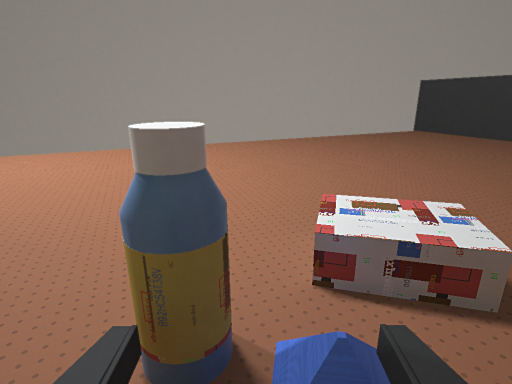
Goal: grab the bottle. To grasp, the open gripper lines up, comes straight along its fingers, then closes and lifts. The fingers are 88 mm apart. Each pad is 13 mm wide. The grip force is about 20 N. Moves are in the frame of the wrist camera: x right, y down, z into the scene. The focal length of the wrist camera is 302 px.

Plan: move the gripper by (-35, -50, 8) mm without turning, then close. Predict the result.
It's held firmly, and lifts cleanly.

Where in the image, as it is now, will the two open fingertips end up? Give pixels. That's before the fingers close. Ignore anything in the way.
(60, 203) and (281, 201)

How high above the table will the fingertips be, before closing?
79 mm

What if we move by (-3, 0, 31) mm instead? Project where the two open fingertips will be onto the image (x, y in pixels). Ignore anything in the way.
(159, 306) and (344, 305)

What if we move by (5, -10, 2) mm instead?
(154, 310) and (388, 309)
